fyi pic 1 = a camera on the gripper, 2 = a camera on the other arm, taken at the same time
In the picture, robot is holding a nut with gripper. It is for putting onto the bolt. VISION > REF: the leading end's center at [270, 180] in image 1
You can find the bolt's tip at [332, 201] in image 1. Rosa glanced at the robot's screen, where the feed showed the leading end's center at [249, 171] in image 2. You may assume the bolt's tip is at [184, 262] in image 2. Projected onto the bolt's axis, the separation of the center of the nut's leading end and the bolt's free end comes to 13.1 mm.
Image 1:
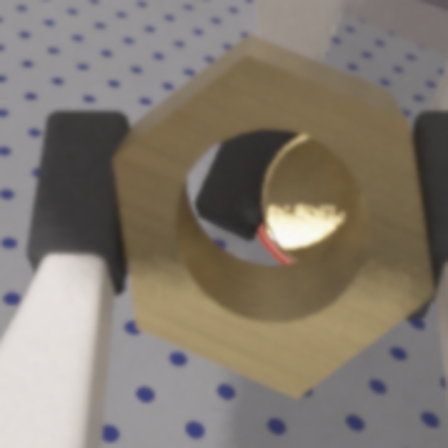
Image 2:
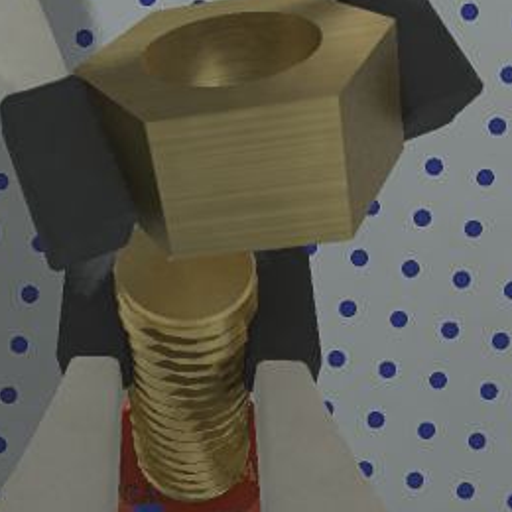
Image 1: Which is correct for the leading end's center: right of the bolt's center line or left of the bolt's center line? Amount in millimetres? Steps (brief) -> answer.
Leading end at [270, 180], bolt at [332, 201]
Gap along the axis ≈ 13.1 mm
Pushed straight on, it lands at [274, 181]
Its miss has a component of 56.8 px left
Scale that way ≈ 9.05 px/mm
Offset = 56.8 / 9.05 = 6.3 mm
So: Left, 6.3 mm

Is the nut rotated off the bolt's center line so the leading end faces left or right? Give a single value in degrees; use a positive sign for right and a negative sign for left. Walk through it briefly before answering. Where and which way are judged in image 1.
Leading end at [270, 180]
10 mm back along its center line: [271, 212]
If it were straight, that would be at [267, 180]
The difference has a component of 3.2 px right
At about 11.19 px/mm, that's 3.2 / 11.19 = 0.3 mm
Its back end leans asin(0.3 / 10) = 2° that way, so its leading end points left
So: -2

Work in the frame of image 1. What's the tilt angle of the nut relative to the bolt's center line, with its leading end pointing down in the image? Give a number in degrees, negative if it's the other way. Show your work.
Leading end at [270, 180]
10 mm back along its center line: [271, 212]
If it were straight, that would be at [267, 180]
The difference has a component of 32.2 px down in the image
At about 11.71 px/mm, that's 32.2 / 11.71 = 2.7 mm
Its back end leans asin(2.7 / 10) = 16° that way, so its leading end points up in the image
So: -16

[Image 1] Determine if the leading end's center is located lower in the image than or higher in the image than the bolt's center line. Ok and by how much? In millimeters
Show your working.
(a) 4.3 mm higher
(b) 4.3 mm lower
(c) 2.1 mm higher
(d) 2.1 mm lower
Leading end at [270, 180], bolt at [332, 201]
Gap along the axis ≈ 13.1 mm
Pushed straight on, it lands at [274, 181]
Its miss has a component of 20.2 px up in the image
Scale that way ≈ 9.43 px/mm
Offset = 20.2 / 9.43 = 2.1 mm
So: c
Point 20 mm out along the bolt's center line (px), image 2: [179, 125]
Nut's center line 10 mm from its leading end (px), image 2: [234, 80]
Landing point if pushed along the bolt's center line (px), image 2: [245, 257]

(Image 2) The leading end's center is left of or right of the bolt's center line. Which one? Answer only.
Right
